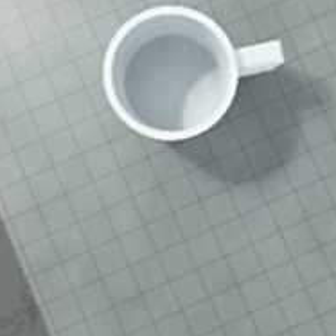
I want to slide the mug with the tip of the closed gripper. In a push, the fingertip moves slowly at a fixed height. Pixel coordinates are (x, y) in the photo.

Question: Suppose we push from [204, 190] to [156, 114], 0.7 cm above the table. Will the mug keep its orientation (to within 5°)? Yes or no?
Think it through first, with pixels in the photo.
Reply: In the photo, it goes mostly up.
The center of mass is at [182, 77].
The push's line passes left of the center of mass.
Pushing up, left of the center of mass, turns it clockwise.
Answer: No
